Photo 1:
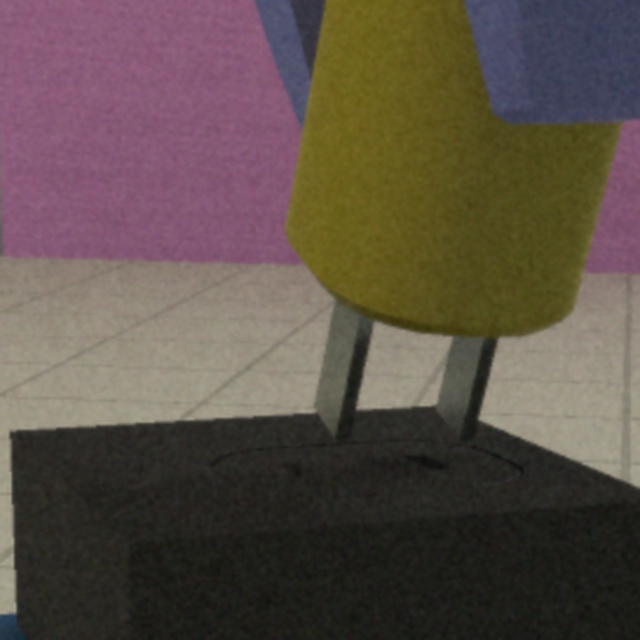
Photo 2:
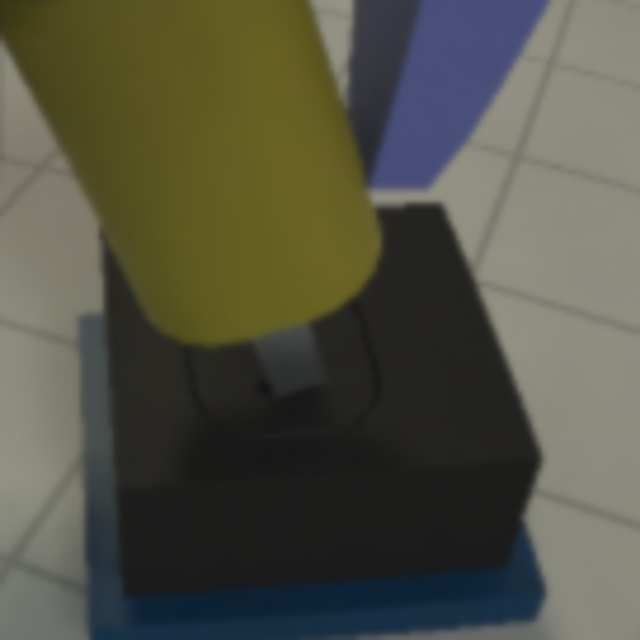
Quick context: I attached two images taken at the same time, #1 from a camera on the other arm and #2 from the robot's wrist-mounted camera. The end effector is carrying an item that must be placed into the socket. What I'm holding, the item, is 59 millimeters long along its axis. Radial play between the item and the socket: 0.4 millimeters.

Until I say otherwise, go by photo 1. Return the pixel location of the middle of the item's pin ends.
(393, 427)
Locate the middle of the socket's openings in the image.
(366, 466)
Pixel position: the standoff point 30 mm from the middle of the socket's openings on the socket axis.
(369, 144)
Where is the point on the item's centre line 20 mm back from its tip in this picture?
(436, 231)
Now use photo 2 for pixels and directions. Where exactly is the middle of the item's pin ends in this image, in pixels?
(293, 345)
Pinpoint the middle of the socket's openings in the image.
(279, 349)
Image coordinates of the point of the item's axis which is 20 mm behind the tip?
(247, 227)
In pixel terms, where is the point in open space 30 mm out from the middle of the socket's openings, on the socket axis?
(289, 141)
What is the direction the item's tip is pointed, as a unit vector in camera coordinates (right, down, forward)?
[0.40, 0.58, 0.71]
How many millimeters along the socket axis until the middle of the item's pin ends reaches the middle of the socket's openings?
3.4 mm
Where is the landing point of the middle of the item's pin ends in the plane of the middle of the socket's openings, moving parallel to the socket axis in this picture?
(291, 367)
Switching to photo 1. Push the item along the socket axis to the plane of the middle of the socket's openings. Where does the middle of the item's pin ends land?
(392, 462)
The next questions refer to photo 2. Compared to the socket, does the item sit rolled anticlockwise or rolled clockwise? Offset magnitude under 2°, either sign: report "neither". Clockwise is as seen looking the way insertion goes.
neither
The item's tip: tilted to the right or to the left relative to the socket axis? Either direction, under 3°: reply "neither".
right
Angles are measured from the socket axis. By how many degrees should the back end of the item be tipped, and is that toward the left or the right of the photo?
17°, toward the right.
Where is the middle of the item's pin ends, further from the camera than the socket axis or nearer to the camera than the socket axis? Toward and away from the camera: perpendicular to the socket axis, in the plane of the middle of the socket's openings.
nearer
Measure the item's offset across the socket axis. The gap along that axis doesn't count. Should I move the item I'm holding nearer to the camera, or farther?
I should move it farther.
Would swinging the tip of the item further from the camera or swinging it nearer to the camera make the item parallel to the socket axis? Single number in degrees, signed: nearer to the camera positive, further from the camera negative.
8
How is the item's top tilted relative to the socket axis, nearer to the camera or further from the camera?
nearer
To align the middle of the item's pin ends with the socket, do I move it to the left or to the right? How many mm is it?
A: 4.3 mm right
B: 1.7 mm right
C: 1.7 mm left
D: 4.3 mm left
C
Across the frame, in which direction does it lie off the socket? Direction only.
right
